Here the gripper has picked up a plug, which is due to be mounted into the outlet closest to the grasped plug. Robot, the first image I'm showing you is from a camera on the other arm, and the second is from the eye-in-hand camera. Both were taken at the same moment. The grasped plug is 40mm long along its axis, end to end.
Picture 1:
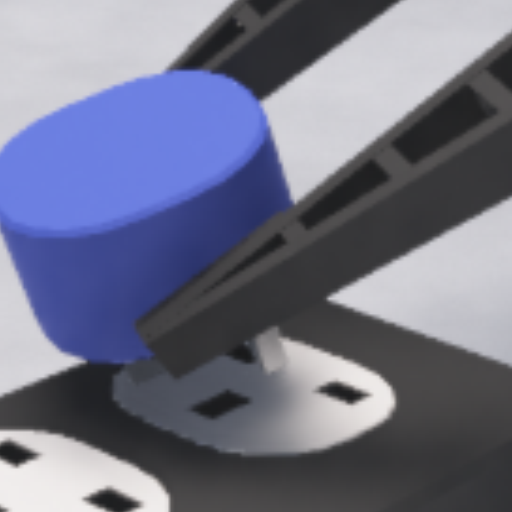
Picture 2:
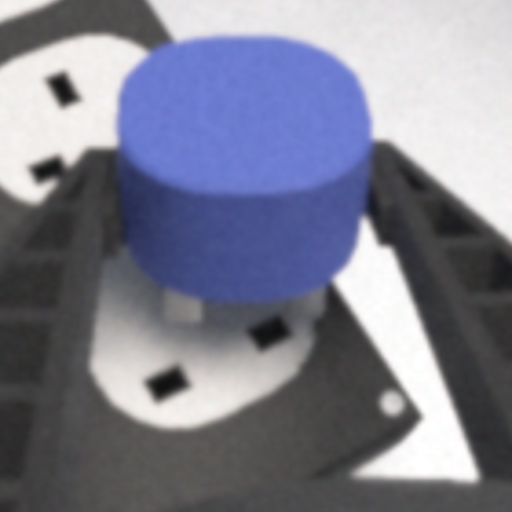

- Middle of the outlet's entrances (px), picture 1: (252, 390)
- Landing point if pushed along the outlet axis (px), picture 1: (195, 374)
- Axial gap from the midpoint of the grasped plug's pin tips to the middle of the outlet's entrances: 4 mm
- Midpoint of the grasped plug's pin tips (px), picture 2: (240, 276)
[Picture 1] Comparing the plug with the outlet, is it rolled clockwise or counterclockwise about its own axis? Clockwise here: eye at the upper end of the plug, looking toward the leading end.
Clockwise
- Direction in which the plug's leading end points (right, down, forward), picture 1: [0.27, 0.77, 0.58]
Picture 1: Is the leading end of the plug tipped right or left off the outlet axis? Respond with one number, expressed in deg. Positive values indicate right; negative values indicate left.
16
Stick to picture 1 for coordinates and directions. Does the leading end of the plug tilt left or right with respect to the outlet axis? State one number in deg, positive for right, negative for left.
16
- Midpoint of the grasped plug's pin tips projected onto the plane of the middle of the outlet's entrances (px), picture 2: (238, 284)
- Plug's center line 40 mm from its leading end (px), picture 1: (122, 149)
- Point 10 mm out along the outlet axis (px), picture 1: (253, 334)
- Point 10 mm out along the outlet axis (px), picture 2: (198, 294)
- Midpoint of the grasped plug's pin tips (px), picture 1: (195, 353)
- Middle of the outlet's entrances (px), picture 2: (194, 316)
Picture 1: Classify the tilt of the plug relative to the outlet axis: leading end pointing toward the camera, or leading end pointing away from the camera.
Away
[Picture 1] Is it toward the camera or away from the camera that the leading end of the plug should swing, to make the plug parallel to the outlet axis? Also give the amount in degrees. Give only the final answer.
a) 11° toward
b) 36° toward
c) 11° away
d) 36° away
a
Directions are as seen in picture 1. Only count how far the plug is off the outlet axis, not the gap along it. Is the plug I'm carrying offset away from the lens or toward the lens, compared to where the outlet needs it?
It's offset away from the lens.
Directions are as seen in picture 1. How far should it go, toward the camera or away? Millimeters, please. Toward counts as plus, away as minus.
+6 mm
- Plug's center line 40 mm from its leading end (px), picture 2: (243, 104)
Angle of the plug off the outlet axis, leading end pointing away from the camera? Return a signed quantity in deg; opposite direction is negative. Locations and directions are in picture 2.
-17
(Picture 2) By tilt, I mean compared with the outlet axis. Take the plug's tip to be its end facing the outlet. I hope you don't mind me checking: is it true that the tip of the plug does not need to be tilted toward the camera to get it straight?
Yes
